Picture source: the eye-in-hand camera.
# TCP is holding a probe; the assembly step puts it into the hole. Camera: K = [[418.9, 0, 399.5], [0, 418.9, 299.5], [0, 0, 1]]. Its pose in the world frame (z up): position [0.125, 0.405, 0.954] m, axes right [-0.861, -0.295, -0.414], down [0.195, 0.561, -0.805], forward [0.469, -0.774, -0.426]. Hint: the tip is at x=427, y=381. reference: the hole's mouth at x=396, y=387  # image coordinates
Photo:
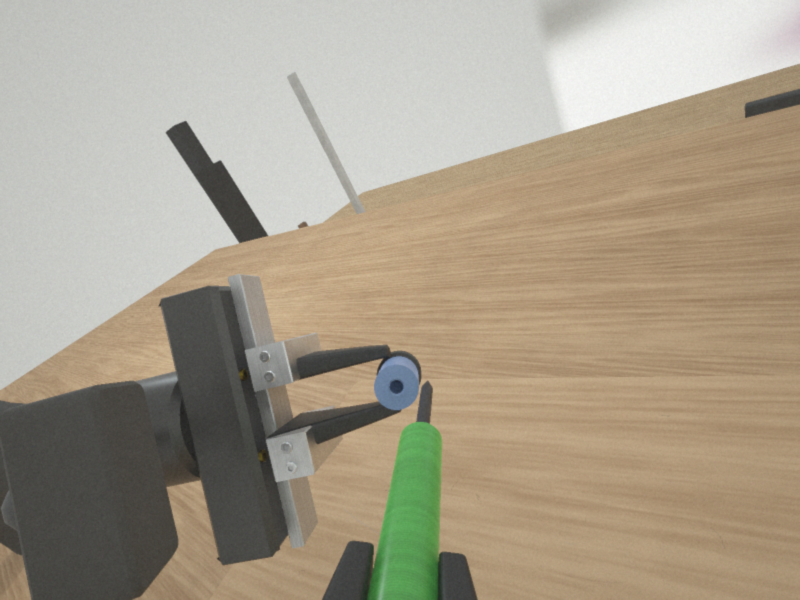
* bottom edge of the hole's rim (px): x=396, y=394
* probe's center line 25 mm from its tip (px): x=423, y=416
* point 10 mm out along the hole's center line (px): x=395, y=392
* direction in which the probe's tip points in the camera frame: [0.11, -0.25, 0.96]
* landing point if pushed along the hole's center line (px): x=427, y=381
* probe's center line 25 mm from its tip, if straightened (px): x=430, y=395
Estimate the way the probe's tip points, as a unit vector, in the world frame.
[0.30, -0.92, -0.25]
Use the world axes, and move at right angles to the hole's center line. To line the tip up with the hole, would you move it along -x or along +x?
+x
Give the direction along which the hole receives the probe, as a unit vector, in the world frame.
[0.45, -0.77, -0.46]
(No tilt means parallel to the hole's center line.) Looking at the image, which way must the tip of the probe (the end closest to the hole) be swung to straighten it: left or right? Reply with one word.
left
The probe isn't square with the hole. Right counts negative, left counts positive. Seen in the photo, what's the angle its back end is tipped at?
5°
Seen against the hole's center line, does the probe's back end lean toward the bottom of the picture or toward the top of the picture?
down
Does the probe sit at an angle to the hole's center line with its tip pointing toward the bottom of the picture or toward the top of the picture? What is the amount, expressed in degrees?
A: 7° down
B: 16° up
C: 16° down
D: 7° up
B
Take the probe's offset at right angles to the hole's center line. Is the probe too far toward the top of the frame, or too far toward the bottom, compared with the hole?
Too far toward the top
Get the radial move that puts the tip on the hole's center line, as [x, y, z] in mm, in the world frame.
[10.5, 4.4, 2.8]
